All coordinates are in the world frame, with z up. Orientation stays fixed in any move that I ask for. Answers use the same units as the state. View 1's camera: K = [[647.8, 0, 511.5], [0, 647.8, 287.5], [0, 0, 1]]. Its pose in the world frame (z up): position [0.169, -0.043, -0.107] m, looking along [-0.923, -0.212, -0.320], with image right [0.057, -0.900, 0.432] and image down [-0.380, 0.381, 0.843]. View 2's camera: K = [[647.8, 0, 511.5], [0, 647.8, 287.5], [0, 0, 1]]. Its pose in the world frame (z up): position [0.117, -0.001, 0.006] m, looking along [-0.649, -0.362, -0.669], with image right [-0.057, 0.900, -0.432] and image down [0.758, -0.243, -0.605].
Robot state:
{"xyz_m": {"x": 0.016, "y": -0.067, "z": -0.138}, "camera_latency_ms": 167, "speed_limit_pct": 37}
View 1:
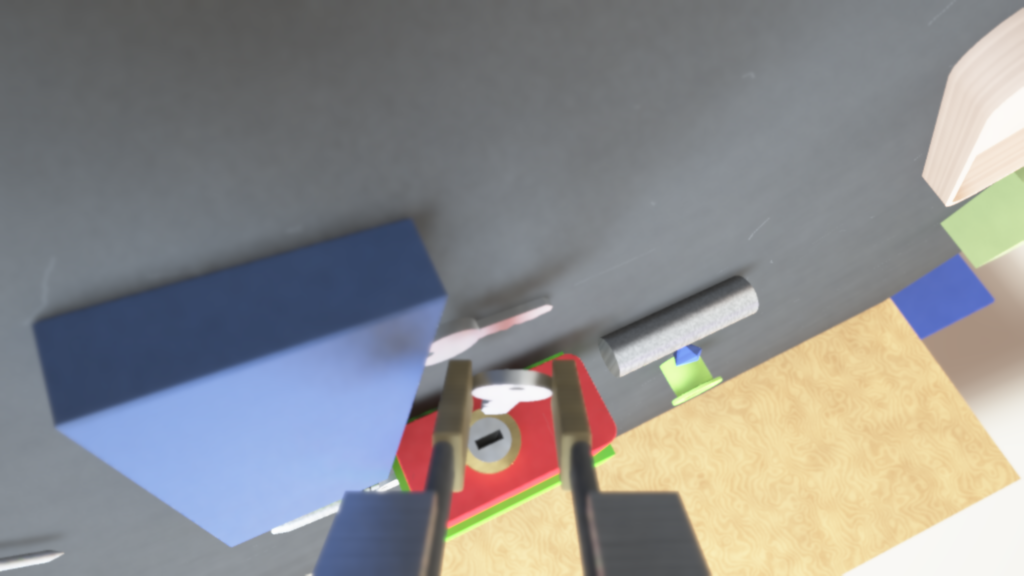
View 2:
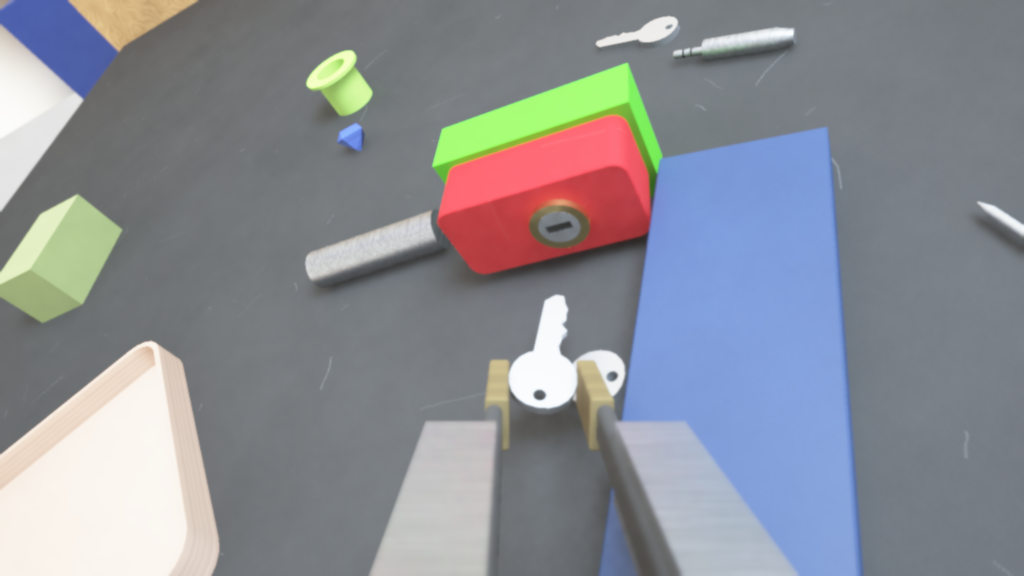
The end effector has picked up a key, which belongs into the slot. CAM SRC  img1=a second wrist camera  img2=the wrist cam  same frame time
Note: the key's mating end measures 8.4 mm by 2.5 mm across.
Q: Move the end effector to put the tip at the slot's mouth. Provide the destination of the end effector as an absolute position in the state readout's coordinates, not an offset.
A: {"x": -0.012, "y": -0.066, "z": -0.134}
